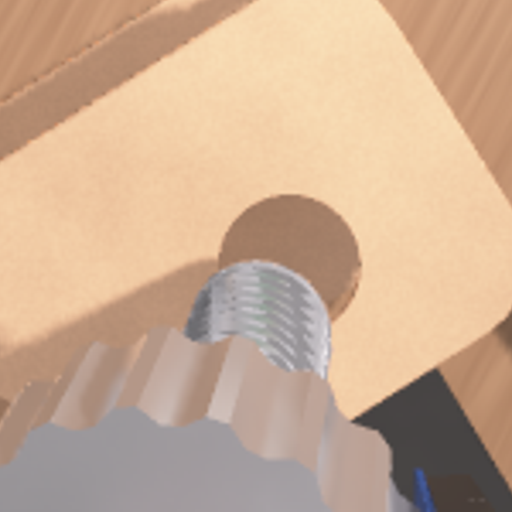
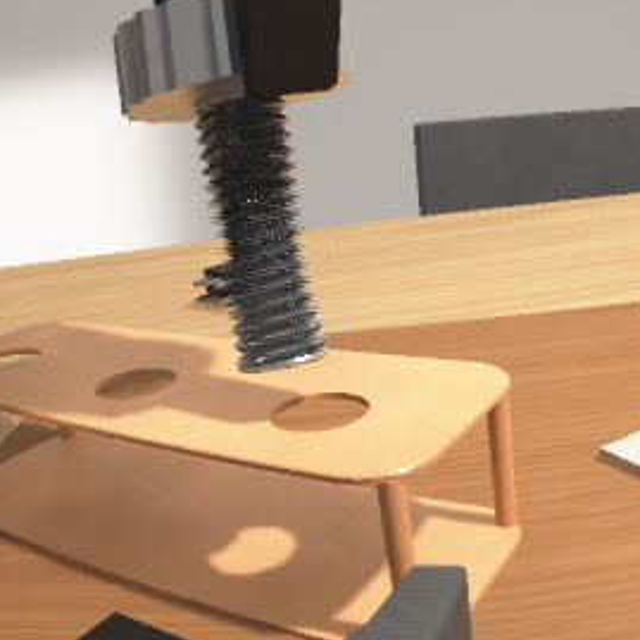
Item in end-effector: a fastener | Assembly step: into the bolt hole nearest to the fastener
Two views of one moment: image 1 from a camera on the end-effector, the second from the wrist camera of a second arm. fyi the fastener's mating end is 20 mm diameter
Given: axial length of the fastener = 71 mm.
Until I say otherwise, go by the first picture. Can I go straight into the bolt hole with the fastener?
No. Swing the fastener's tail end 11° to the right and 2° away from the viewer, pivoting on its tip. Move the fastener 5 mm to the right and 3 mm toward the viewer. Then slide it straight in.
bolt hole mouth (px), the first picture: [289, 265]
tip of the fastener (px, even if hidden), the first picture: [262, 328]
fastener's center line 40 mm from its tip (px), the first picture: [215, 488]
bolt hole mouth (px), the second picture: [319, 411]
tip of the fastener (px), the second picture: [284, 363]
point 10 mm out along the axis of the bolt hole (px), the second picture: [313, 365]
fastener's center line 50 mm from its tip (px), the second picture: [241, 118]
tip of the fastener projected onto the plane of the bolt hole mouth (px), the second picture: [291, 409]
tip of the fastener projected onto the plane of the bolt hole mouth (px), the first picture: [257, 296]
